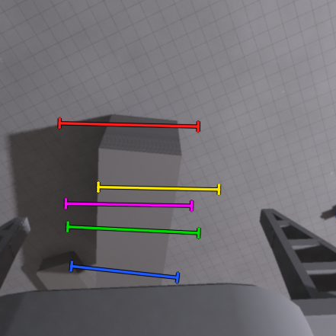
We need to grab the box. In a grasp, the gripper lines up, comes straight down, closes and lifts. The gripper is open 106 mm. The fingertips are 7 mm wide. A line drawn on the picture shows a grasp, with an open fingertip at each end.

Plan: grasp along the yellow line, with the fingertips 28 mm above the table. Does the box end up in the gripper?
Yes
